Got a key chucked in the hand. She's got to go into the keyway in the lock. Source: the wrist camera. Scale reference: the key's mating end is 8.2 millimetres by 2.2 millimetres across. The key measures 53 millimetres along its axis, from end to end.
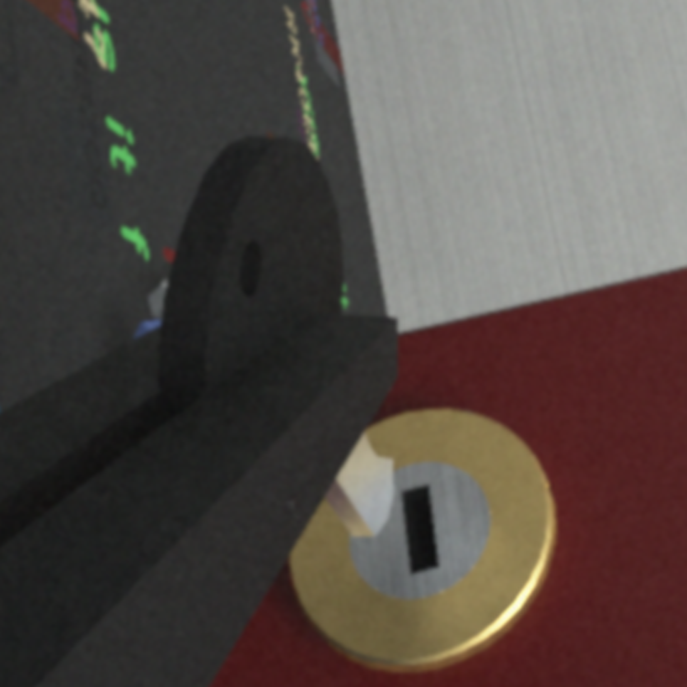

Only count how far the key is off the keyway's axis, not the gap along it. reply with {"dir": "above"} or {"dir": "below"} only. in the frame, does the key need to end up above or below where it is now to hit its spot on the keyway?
{"dir": "above"}
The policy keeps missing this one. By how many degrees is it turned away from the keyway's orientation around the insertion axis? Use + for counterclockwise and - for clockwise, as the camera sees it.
-18°
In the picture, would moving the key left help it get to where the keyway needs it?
No
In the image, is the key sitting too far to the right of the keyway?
No
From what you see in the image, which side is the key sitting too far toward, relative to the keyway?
The left
